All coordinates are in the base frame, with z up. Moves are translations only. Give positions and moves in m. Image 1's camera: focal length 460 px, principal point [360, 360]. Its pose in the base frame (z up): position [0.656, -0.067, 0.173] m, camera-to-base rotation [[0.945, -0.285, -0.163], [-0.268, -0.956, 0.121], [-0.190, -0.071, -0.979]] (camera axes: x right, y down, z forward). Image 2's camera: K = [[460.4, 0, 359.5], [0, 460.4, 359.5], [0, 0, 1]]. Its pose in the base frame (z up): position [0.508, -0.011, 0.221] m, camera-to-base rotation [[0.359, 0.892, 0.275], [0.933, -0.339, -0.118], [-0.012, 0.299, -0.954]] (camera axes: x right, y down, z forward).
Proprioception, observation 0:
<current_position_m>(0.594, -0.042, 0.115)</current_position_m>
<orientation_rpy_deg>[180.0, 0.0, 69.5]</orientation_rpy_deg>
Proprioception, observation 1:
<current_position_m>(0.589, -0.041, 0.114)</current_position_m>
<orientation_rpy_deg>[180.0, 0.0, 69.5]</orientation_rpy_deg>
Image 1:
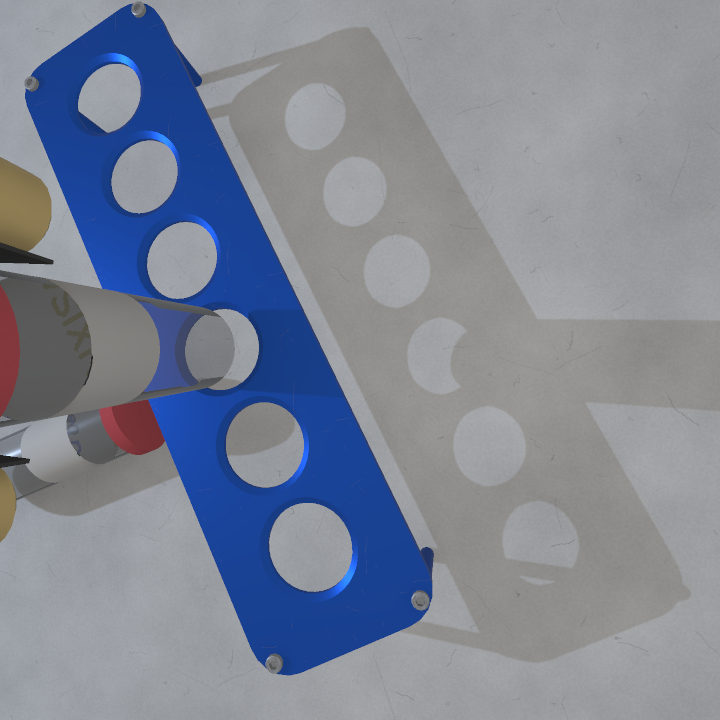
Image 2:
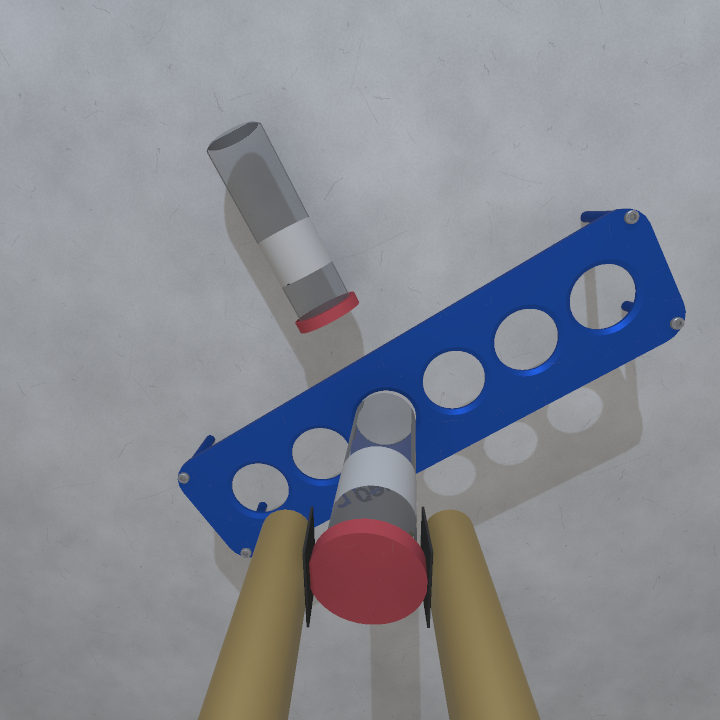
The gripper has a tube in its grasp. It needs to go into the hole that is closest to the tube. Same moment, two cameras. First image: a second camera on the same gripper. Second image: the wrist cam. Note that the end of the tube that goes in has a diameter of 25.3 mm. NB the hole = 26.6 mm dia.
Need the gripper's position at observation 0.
(0.594, -0.042, 0.115)
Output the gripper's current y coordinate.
-0.041
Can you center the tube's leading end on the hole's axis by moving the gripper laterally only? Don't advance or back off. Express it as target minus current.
(0.004, -0.001, 0.000)
